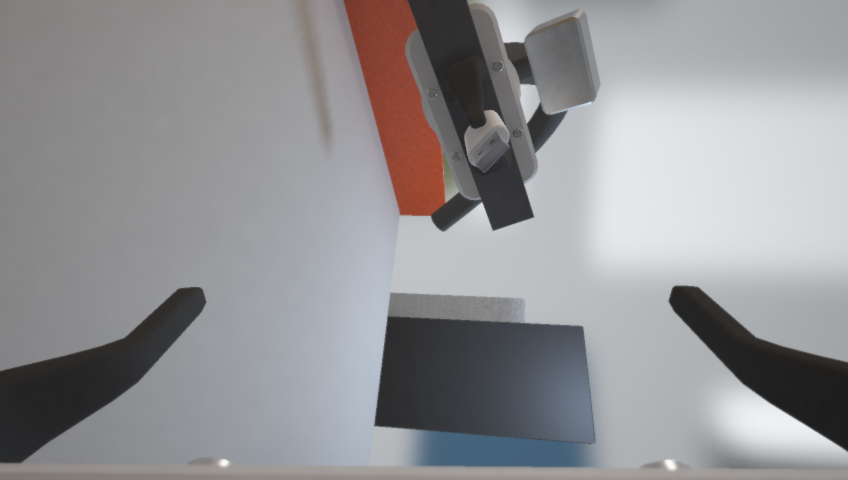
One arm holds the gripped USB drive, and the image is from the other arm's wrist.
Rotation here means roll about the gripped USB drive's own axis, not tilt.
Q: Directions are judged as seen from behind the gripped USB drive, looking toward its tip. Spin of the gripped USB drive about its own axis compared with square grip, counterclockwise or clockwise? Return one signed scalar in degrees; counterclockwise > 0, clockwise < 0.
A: -27
